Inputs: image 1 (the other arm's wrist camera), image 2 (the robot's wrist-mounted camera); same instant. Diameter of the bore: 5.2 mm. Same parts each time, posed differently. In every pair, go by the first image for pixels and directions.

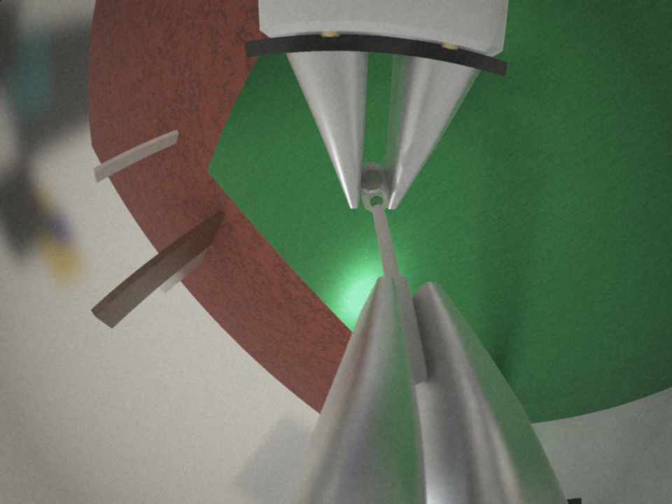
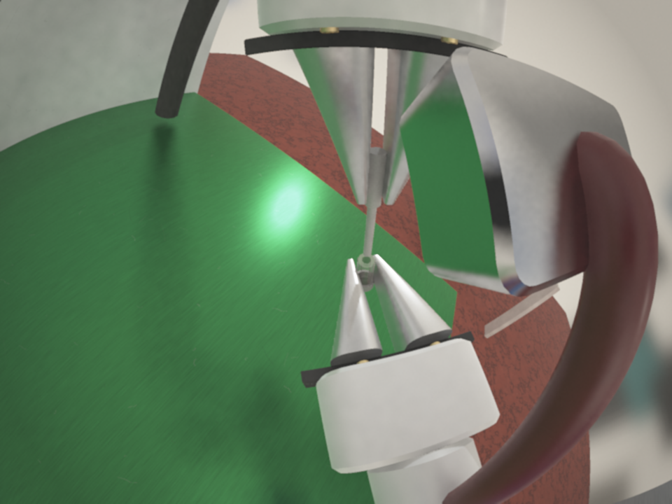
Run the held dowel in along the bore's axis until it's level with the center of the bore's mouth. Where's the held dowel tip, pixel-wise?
(376, 201)

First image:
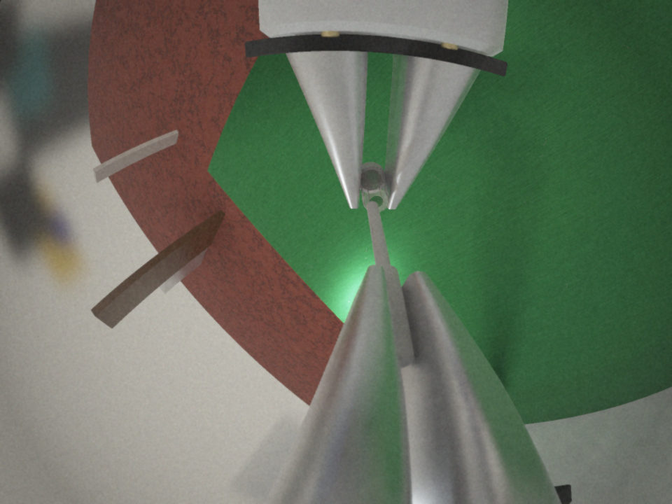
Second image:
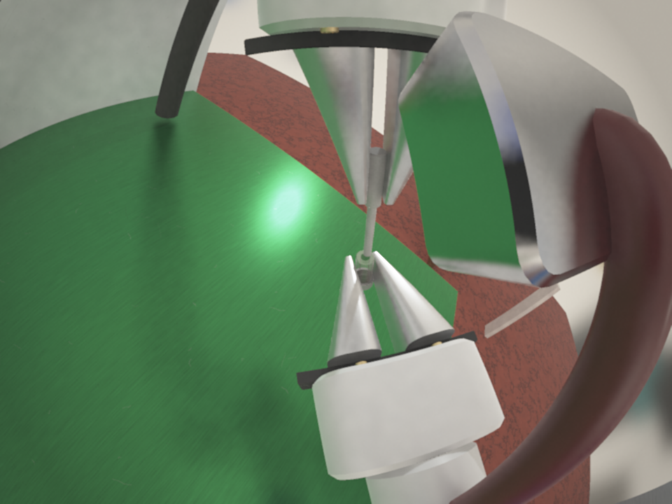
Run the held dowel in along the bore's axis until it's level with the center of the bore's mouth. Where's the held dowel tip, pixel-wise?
(372, 205)

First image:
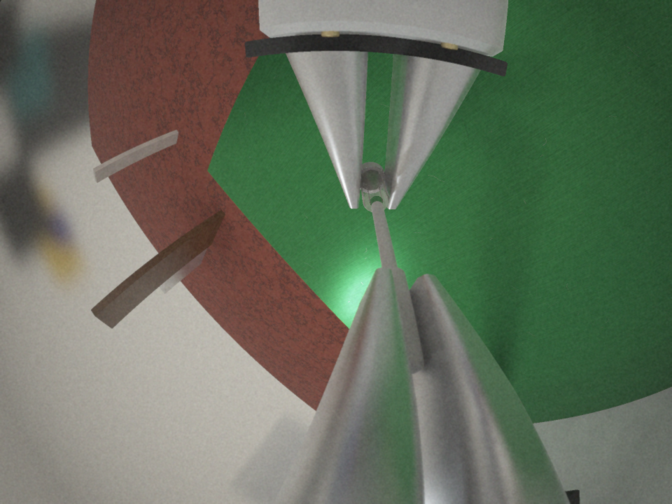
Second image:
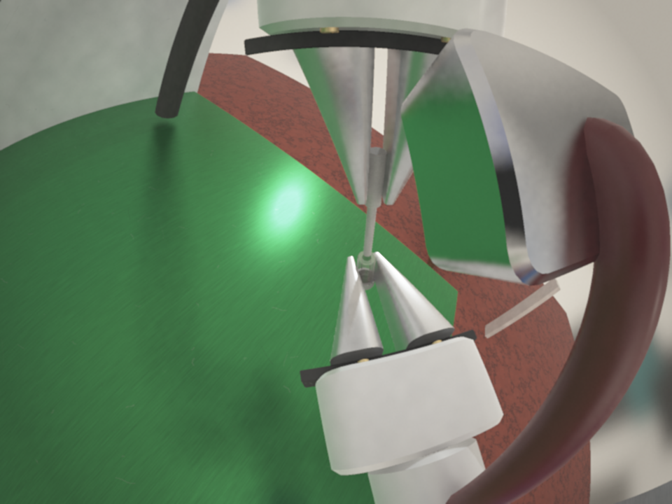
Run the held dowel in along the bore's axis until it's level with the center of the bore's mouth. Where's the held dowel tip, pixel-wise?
(376, 202)

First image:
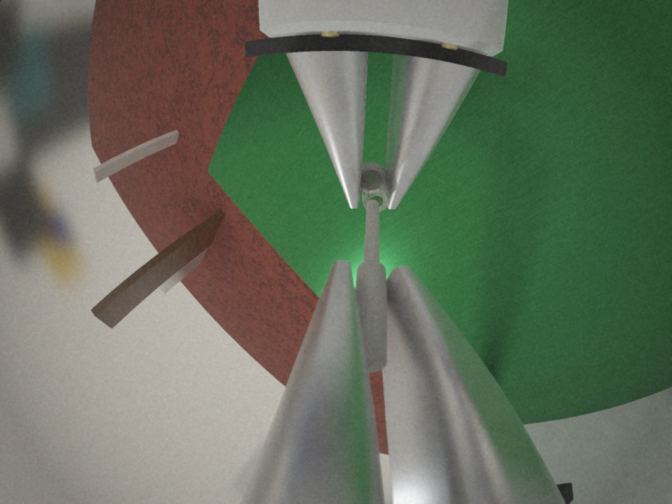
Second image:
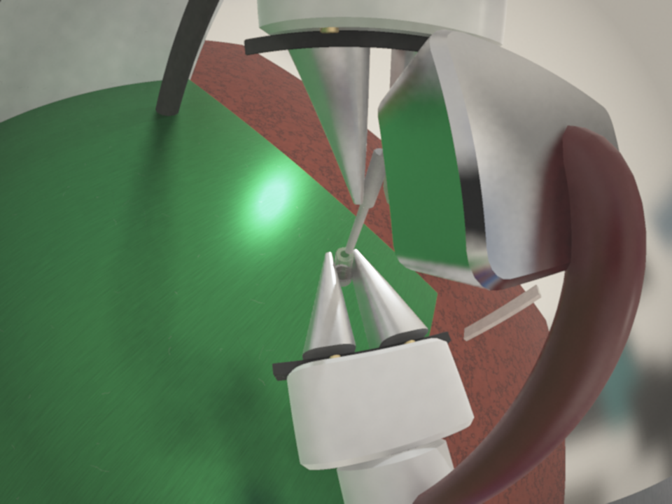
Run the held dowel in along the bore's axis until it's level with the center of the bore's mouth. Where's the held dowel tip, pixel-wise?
(371, 200)

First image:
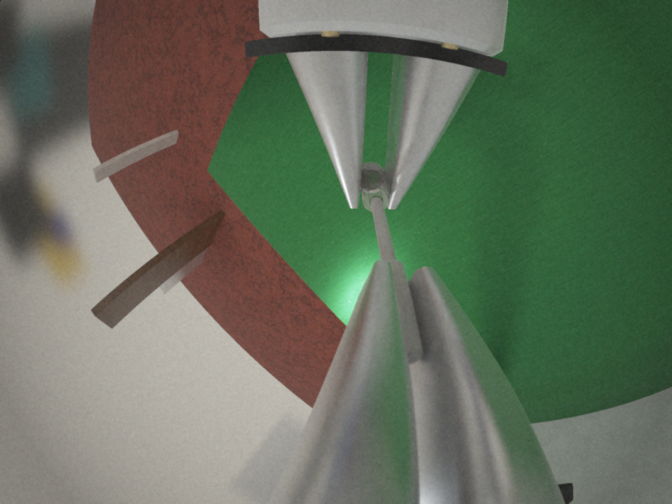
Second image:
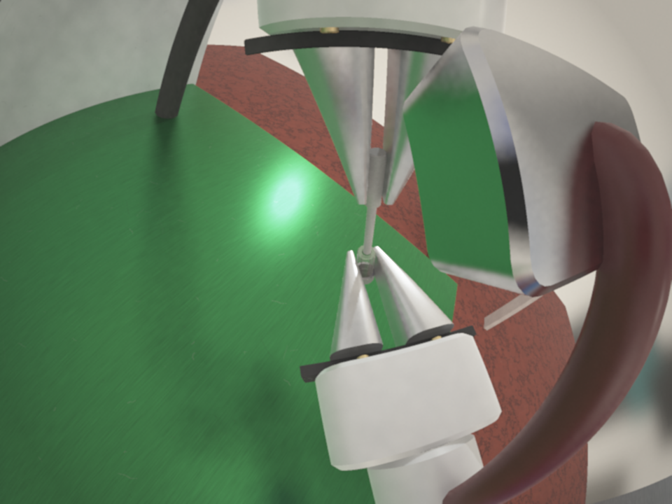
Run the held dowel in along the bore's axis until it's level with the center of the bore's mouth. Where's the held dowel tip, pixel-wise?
(376, 201)

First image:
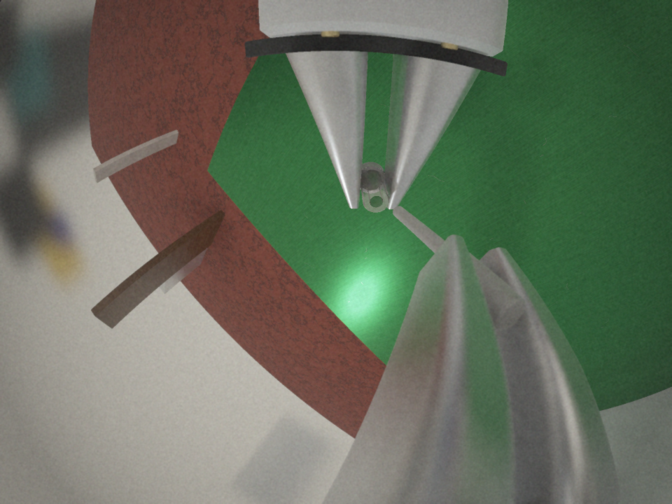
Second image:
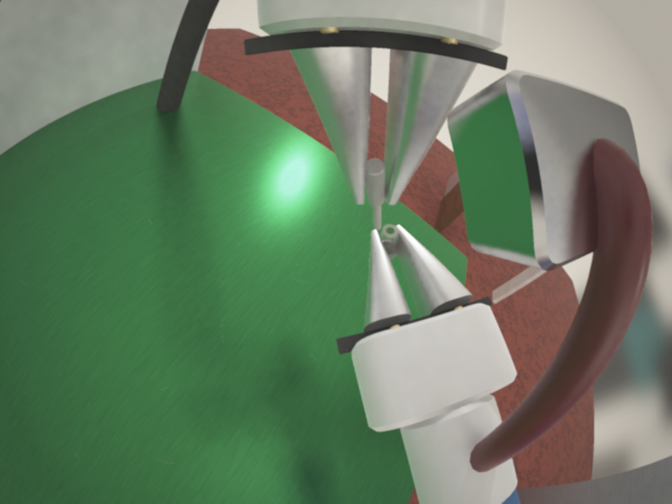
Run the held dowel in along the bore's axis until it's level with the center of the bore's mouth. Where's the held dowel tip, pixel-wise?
(396, 205)
